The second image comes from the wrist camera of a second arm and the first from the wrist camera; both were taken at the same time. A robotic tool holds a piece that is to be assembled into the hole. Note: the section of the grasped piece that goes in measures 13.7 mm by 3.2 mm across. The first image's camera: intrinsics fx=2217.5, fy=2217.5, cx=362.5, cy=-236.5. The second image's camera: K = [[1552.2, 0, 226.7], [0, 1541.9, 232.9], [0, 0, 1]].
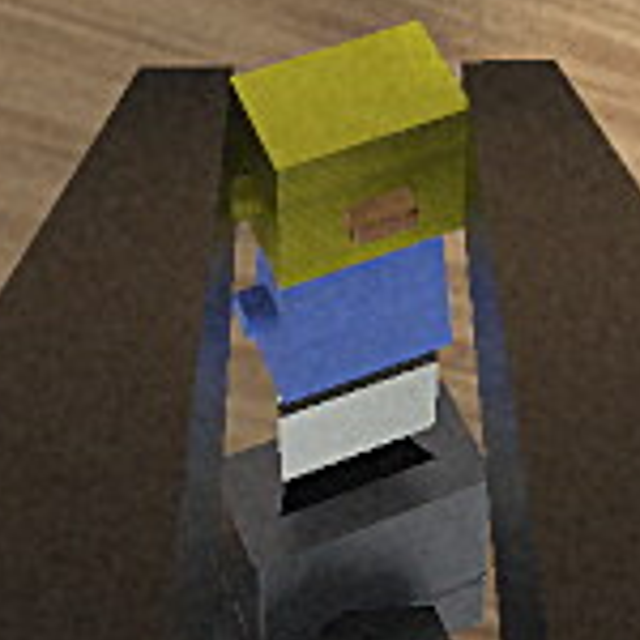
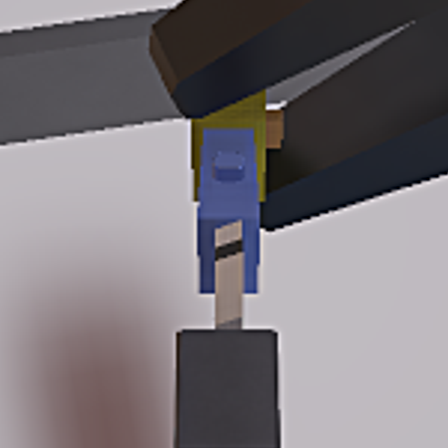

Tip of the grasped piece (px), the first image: (351, 438)
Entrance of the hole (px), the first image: (351, 470)
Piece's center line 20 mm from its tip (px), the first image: (351, 288)
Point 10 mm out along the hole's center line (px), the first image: (350, 400)
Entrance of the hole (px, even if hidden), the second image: (227, 386)
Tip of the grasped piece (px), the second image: (228, 351)
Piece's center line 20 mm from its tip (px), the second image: (228, 217)
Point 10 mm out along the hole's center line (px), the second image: (227, 314)
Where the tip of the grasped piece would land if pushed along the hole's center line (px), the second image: (228, 386)
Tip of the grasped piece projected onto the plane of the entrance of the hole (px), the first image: (352, 471)
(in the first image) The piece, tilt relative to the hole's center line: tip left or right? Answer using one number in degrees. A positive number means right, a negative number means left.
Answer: -0.4
